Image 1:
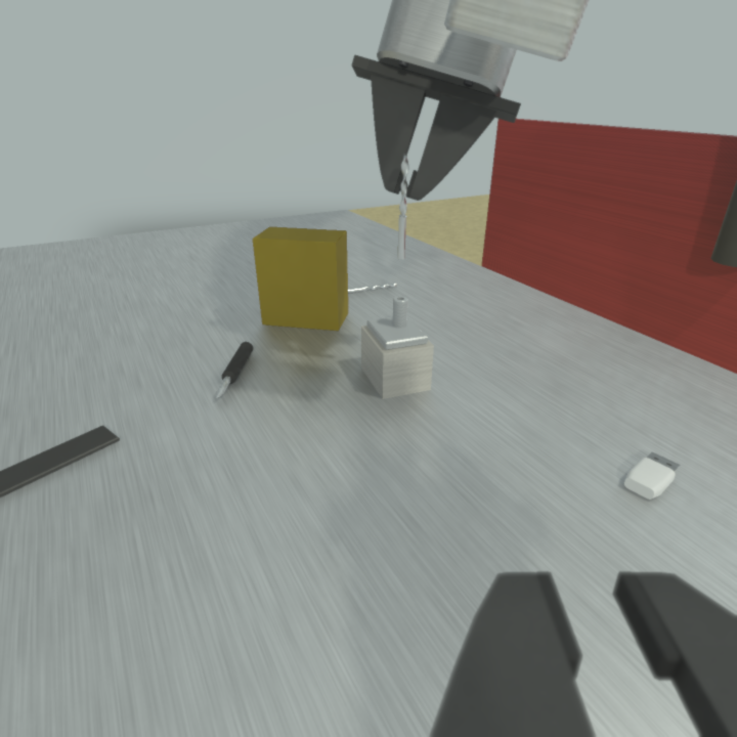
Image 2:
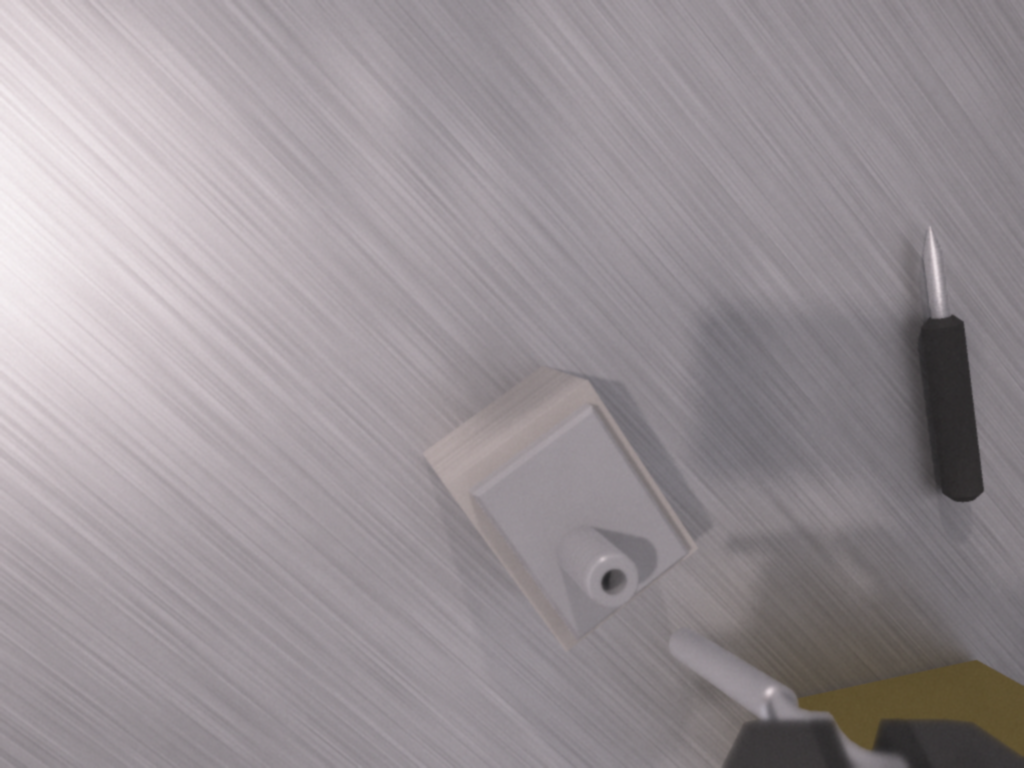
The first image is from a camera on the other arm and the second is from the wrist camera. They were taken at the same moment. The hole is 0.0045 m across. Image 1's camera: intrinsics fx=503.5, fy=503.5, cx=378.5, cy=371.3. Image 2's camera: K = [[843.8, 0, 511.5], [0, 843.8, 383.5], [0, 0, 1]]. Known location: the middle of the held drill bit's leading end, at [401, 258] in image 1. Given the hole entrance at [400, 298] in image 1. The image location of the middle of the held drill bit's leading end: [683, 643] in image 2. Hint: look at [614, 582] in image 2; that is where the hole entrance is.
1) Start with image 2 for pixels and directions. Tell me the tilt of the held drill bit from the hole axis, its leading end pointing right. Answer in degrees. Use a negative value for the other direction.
2
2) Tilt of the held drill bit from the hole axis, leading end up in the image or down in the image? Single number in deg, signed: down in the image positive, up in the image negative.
9
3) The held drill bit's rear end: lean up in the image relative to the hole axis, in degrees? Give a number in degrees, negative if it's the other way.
9
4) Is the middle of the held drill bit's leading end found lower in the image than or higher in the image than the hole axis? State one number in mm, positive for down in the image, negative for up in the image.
-0.2
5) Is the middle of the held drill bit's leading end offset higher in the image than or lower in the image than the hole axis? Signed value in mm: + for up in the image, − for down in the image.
0.2
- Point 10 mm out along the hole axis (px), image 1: [401, 283]
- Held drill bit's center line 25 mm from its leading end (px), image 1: [402, 217]
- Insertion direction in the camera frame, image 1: [-0.01, 0.87, 0.50]
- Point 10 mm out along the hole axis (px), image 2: [636, 603]
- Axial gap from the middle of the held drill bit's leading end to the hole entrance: 25.6 mm
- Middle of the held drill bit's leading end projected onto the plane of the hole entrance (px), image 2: [616, 580]
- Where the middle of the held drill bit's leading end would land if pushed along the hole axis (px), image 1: [399, 298]
